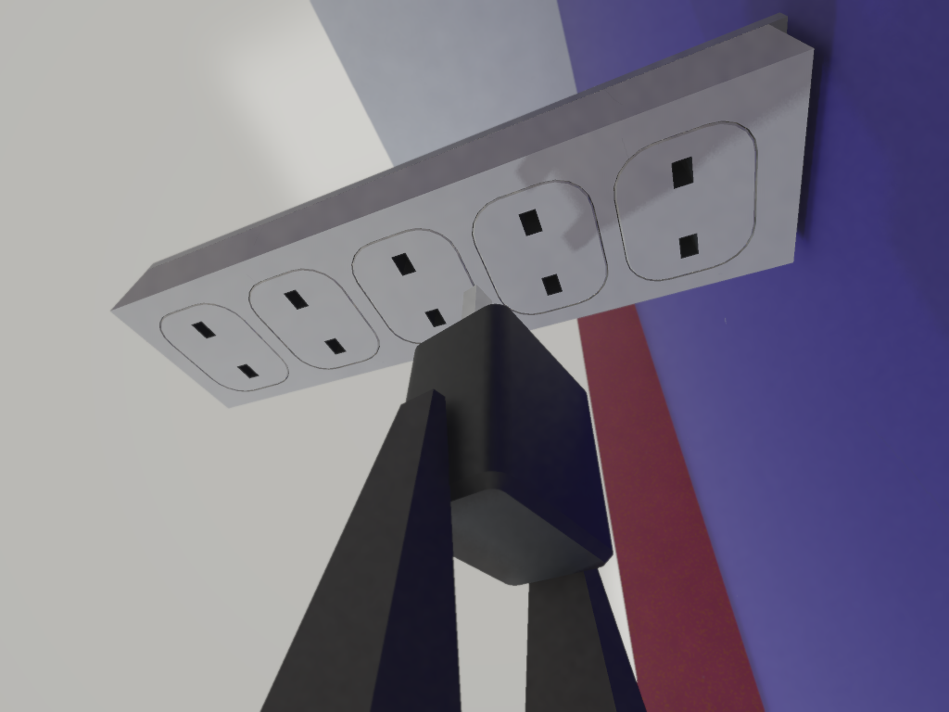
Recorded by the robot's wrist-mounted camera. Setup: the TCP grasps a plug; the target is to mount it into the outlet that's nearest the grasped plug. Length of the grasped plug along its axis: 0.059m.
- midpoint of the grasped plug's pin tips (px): (503, 322)
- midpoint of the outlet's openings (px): (542, 255)
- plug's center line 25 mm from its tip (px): (504, 396)
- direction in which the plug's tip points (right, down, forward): [0.04, -0.71, 0.70]
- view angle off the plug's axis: 41°

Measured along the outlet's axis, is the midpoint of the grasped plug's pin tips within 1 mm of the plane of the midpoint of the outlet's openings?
no
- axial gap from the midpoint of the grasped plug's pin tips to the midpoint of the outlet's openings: 22.2 mm
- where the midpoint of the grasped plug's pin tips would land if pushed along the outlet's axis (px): (503, 272)
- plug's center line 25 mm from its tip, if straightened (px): (504, 396)

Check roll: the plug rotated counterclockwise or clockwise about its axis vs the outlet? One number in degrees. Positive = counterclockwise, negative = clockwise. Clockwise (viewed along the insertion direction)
16

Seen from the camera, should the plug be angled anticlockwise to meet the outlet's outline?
No

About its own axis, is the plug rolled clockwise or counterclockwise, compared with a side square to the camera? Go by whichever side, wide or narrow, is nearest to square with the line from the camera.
counterclockwise

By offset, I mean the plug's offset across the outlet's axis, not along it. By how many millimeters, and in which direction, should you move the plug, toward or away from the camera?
4.8 mm toward the camera

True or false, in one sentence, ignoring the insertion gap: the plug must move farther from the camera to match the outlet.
False, it must not move farther from the camera.

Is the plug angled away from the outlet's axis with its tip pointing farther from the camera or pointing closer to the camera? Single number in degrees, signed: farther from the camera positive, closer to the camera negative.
0
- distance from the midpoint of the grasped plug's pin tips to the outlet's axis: 12.2 mm
